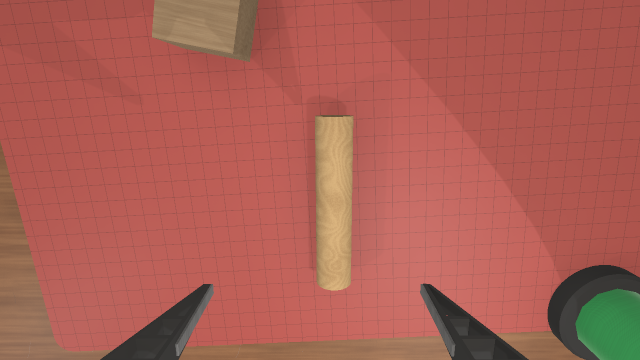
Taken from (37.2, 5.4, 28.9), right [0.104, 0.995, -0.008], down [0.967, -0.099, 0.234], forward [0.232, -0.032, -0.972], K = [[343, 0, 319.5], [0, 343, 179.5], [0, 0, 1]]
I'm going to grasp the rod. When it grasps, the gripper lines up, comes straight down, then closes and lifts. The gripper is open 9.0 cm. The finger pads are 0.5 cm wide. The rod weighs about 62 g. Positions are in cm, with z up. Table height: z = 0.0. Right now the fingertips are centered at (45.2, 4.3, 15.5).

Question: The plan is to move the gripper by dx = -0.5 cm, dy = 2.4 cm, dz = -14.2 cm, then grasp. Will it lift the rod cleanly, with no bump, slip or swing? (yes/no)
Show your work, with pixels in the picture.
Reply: Open fingertips: (293, 188) and (402, 187)
Their height above the table: 1.3 cm
Way in: clear.
The fingers overlap it by 1.7 cm from their tips.
Width at the pads: 3.0 cm
Once gripped, the pads press on it head-on.
Weight: about 62 g
Center of mass: (333, 203), 1.3 cm horizontally from the middle of where it's gripped
The pads can hold that.
Answer: yes
